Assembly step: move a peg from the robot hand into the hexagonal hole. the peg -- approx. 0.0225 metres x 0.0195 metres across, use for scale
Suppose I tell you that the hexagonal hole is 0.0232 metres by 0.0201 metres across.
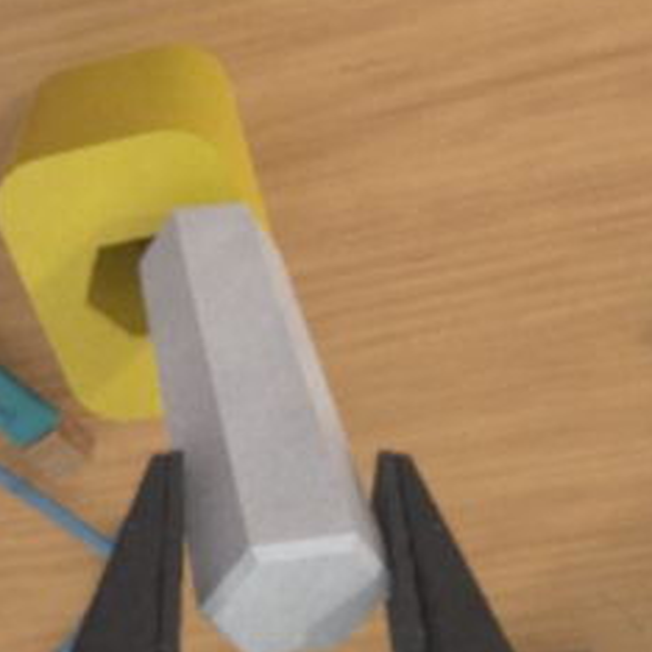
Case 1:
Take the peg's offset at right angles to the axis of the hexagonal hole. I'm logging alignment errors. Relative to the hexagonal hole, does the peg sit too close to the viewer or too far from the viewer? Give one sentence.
It sits too close to the viewer.
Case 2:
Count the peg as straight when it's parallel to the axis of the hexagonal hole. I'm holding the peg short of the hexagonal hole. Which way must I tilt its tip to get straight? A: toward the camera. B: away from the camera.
B
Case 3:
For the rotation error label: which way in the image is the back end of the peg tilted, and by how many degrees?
Right, 9°
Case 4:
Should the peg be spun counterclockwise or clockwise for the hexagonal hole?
Counterclockwise
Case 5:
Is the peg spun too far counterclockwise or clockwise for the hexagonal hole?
Clockwise
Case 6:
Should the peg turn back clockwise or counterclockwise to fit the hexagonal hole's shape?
counterclockwise
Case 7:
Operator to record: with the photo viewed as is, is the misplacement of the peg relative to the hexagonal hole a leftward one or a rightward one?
Rightward
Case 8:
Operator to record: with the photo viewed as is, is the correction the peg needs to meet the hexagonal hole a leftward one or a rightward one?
Leftward
